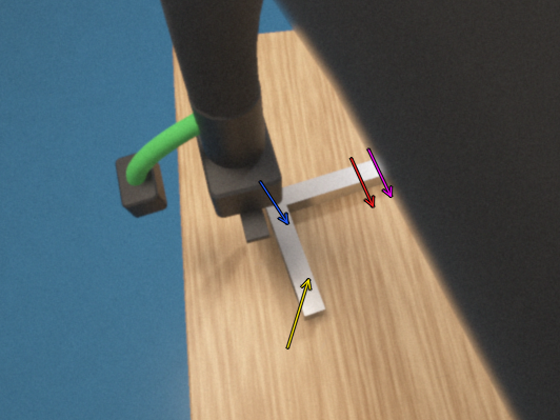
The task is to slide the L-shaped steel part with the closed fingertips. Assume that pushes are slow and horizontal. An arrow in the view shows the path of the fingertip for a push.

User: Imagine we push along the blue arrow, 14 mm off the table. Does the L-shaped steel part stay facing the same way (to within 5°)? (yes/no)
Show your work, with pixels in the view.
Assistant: The push goes from (260, 181) to (287, 223).
In the view, it goes mostly down.
The center of mass is at (320, 214).
The push's line passes left of the center of mass.
Pushing down, left of the center of mass, turns it counterclockwise.
Answer: no
